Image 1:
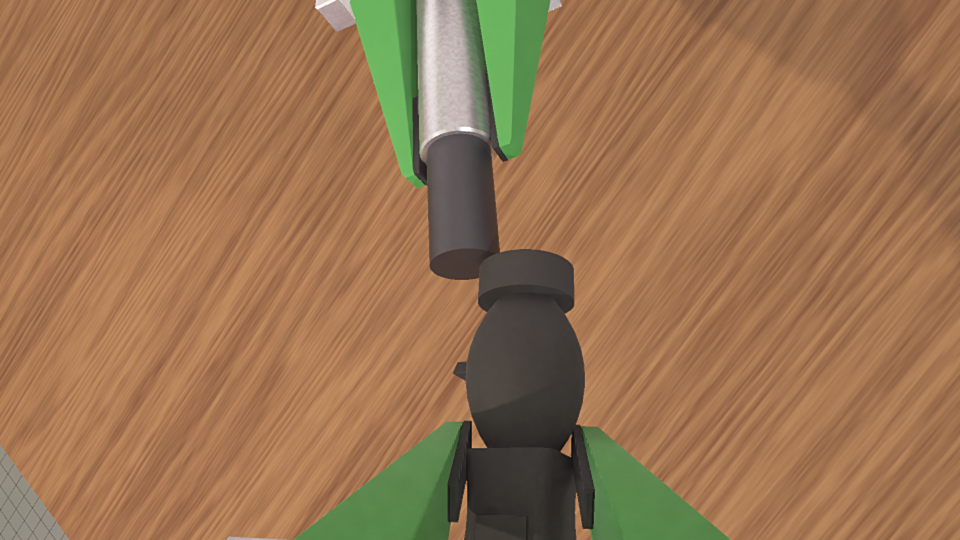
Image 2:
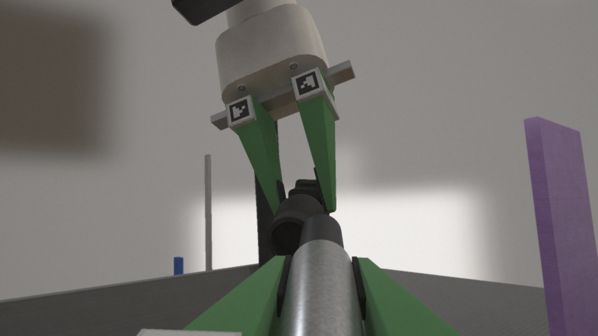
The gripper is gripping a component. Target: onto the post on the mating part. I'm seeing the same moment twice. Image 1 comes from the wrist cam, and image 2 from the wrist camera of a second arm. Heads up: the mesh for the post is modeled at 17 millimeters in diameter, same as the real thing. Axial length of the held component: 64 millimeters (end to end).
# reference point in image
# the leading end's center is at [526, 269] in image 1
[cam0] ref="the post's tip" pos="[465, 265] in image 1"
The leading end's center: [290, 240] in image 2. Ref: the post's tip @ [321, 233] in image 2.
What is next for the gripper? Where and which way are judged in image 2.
Swing the component's rear end 6 degrees to the left and 3 degrees further from the camera, pivoting on its leading end. Shift the component 13 mm to the right and 6 mm nearer to the camera. Then slide it straight on.
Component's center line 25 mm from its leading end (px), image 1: [524, 374]
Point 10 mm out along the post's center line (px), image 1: [467, 304]
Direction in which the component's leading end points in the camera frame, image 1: [0.05, -0.91, 0.42]
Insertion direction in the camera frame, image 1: [-0.06, -0.90, 0.43]
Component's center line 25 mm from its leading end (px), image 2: [299, 220]
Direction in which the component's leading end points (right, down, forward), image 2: [-0.17, 0.21, -0.96]
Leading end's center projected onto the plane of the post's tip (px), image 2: [289, 243]
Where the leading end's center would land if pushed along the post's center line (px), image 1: [525, 259]
